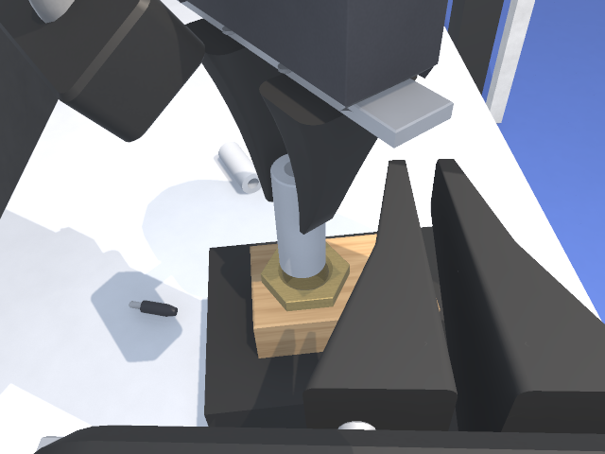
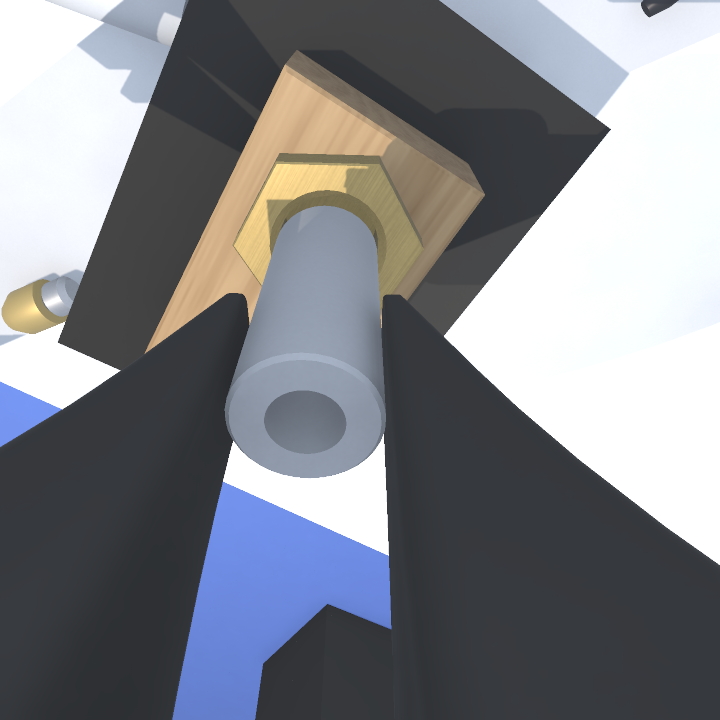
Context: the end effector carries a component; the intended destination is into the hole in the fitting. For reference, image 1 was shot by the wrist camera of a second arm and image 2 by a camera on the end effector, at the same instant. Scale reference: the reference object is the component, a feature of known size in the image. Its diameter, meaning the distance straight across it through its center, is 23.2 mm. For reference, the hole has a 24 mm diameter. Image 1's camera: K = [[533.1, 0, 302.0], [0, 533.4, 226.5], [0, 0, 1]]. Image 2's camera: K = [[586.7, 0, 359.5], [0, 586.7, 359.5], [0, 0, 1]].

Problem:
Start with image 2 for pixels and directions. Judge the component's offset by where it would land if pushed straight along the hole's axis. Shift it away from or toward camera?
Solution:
Away
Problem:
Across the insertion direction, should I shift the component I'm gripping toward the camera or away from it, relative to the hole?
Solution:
I should shift it away from the camera.
